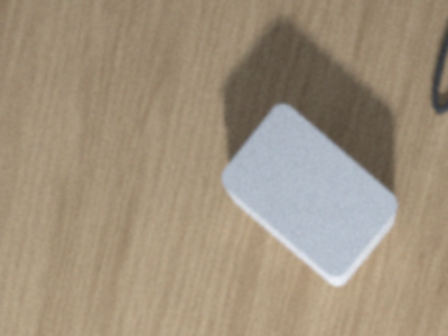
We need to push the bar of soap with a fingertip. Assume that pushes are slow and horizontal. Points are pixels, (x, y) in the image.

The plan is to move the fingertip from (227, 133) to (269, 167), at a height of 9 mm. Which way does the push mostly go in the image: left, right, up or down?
right

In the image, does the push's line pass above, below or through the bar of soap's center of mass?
Through it

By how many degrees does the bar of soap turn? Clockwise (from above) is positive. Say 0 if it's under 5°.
0
